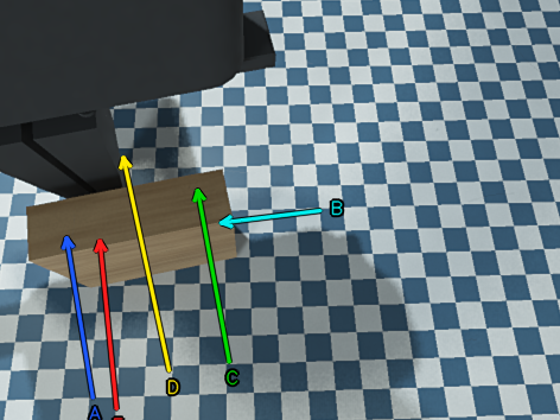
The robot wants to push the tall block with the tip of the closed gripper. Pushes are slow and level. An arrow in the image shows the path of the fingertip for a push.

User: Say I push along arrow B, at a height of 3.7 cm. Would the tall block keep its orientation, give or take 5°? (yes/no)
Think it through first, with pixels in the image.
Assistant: The push goes from [320, 210] to [221, 222].
In the image, it goes mostly left.
The center of mass is at [148, 235]. Projected to the push's height, it's at [144, 231].
The push's line passes through the center of mass.
Pushing left, through the center of mass, slides it with almost no turn.
Answer: yes
